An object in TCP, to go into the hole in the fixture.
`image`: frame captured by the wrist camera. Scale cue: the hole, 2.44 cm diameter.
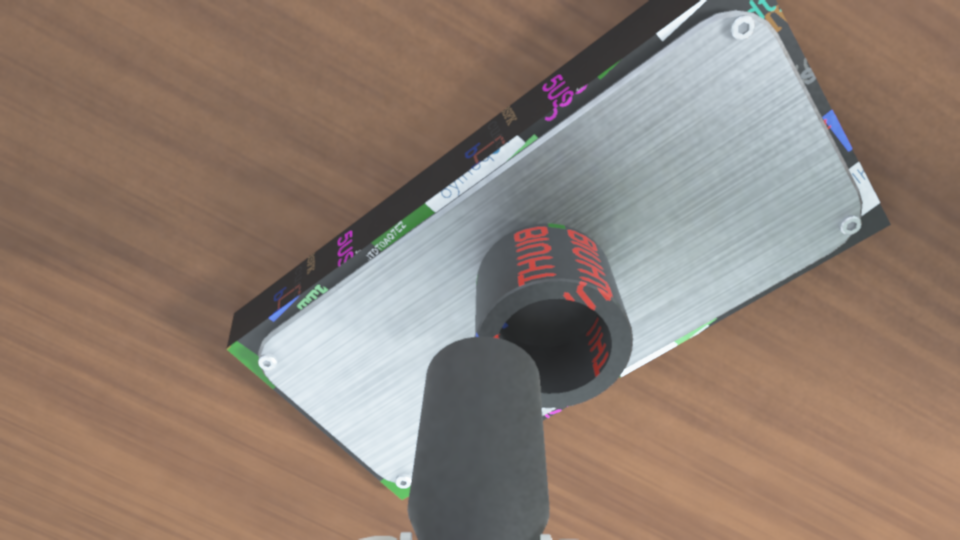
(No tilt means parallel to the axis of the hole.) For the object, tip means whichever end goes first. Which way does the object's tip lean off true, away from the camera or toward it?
Toward
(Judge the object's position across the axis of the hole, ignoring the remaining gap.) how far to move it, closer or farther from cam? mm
farther, 1.7 mm
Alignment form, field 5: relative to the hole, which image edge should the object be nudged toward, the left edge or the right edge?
Right edge
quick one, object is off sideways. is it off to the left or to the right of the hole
to the left
